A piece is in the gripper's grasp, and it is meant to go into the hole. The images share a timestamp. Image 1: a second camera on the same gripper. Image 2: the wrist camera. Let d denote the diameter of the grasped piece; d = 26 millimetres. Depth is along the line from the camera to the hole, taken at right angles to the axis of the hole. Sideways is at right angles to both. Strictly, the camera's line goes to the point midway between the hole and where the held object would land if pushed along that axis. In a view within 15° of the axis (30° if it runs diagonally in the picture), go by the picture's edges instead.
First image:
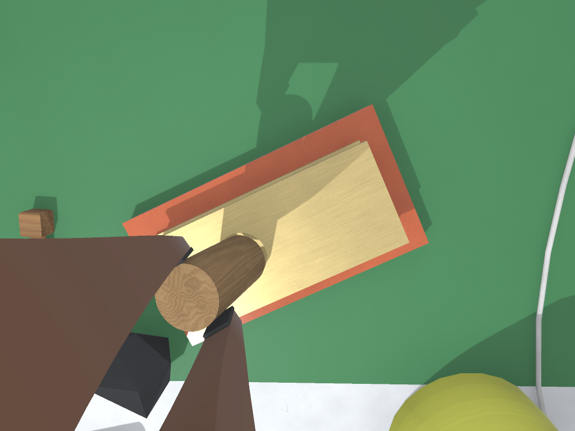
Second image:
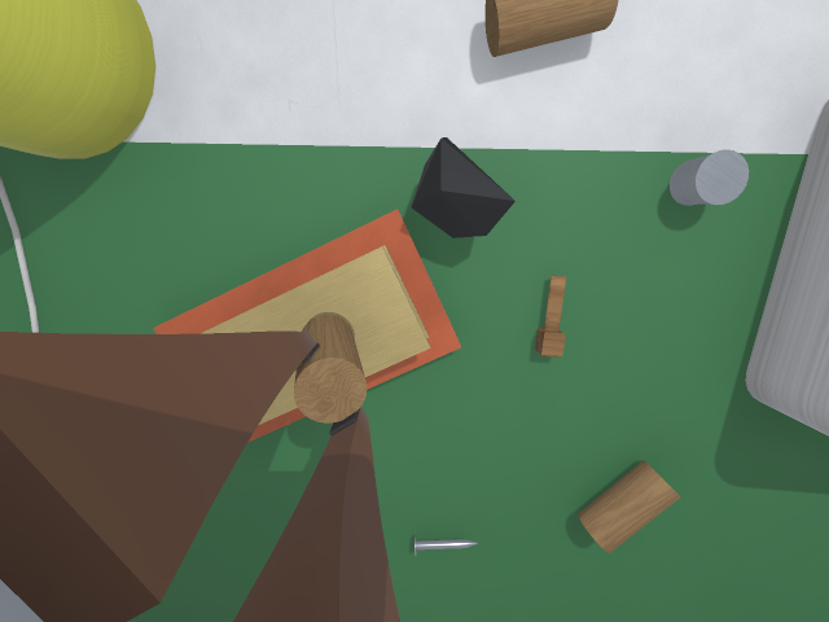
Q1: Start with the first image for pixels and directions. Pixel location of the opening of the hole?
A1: (241, 257)
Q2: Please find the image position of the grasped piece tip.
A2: (240, 260)
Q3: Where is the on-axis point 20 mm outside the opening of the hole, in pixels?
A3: (236, 270)
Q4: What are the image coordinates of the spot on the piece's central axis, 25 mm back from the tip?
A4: (220, 274)
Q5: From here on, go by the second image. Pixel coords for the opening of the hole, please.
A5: (329, 337)
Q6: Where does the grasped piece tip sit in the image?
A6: (327, 340)
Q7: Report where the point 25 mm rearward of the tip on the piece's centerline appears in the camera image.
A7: (328, 359)
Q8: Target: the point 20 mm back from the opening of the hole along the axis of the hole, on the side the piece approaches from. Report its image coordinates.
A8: (319, 349)
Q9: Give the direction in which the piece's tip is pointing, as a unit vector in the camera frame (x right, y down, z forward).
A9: [-0.24, -0.27, 0.93]
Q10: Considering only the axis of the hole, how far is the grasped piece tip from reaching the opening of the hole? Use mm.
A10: 5.1 mm
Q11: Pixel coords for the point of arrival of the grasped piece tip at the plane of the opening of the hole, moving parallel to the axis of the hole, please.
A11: (329, 337)
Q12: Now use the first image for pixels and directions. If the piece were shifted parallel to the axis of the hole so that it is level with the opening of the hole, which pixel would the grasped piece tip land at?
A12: (241, 257)
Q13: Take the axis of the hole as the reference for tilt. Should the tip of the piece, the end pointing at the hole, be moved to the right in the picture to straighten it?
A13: No
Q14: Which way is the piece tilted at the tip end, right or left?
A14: Right
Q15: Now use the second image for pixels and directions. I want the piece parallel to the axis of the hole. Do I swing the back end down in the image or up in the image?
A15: Up
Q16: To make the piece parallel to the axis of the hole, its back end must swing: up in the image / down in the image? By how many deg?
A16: 4 degrees up
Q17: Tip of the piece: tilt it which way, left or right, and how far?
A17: 14° to the right
